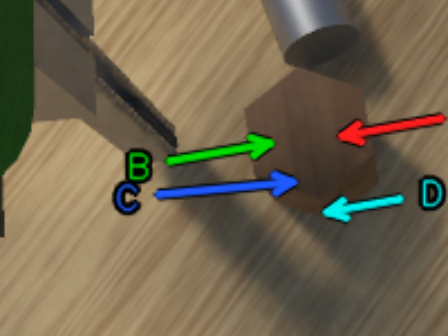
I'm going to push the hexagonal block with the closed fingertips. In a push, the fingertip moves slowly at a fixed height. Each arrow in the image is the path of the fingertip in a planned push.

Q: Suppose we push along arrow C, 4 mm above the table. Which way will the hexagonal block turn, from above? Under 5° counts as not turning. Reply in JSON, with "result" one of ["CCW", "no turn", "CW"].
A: {"result": "CCW"}
